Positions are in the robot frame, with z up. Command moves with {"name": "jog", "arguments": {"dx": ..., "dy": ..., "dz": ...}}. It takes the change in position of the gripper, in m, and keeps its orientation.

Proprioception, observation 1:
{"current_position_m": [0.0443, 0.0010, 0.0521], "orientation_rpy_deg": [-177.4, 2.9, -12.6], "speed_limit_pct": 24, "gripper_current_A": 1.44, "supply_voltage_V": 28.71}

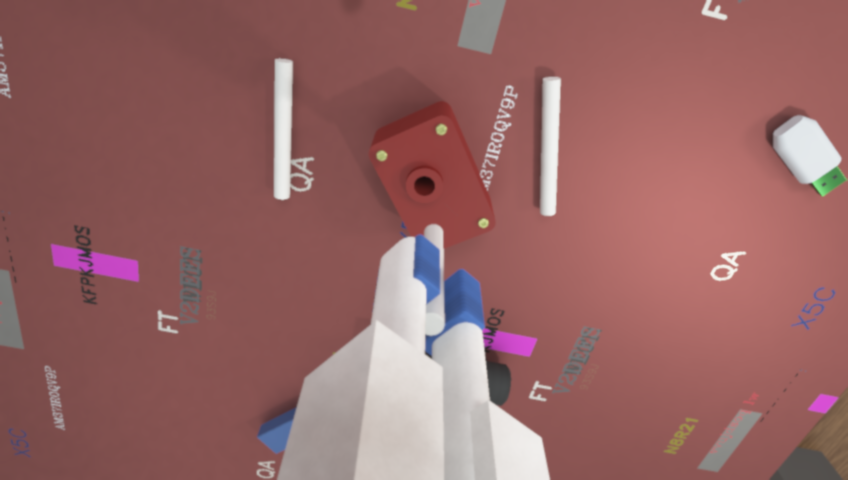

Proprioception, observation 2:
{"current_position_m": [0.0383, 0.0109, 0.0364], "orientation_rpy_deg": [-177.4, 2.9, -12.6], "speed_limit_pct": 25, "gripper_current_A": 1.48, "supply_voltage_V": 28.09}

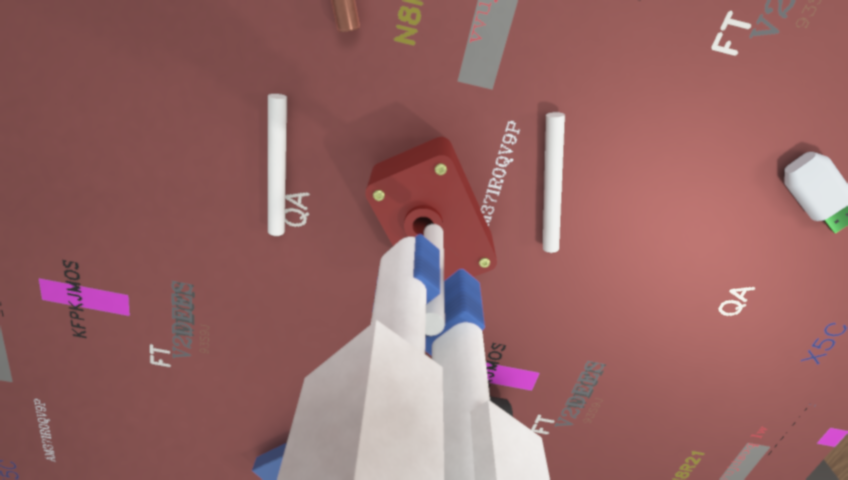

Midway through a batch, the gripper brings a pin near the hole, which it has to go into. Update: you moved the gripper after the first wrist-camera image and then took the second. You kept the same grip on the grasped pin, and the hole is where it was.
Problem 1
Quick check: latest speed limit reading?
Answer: 25%
